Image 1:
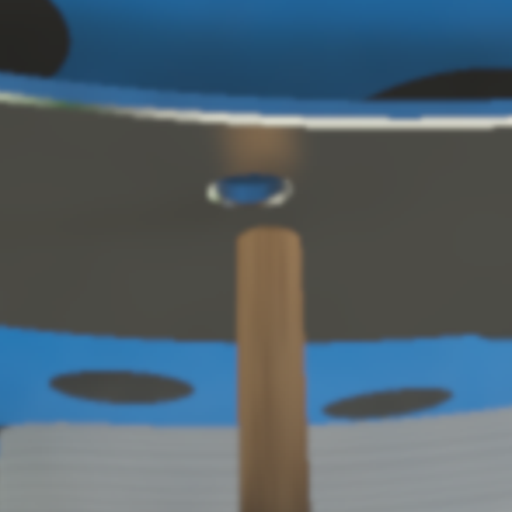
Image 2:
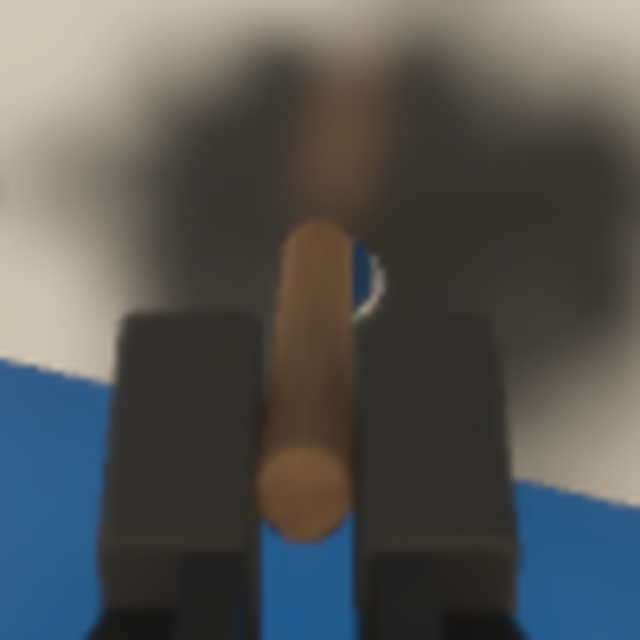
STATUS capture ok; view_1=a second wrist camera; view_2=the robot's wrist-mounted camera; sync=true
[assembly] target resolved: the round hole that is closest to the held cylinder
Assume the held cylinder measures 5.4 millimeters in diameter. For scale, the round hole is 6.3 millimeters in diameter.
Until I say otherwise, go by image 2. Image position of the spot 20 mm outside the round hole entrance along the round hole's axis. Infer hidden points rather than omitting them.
(323, 385)
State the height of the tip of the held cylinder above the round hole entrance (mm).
3
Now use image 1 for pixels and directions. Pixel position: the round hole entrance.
(250, 191)
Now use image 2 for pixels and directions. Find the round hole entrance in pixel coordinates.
(336, 280)
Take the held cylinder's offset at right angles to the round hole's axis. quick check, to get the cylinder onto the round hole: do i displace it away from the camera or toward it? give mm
away from the camera, 3 mm
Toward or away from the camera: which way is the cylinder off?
Toward the camera
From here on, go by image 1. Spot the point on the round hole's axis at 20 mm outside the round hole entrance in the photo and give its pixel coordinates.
(263, 405)
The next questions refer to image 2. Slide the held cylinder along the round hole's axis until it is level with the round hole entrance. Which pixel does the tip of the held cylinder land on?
(320, 240)
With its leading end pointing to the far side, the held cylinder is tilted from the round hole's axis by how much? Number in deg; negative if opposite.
3
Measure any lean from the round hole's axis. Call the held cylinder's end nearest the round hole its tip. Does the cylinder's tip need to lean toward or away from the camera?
It needs to lean toward the camera.
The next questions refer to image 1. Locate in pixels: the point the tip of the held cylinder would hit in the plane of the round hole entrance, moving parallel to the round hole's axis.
(266, 205)
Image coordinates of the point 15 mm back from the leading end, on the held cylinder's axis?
(271, 394)
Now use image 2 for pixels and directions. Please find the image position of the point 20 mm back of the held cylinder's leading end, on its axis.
(313, 342)
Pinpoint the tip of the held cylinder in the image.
(318, 253)
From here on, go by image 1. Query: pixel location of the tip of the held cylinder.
(268, 235)
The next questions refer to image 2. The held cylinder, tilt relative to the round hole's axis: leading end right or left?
left
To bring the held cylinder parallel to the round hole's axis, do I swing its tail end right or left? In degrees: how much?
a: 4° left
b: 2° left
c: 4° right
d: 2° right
b
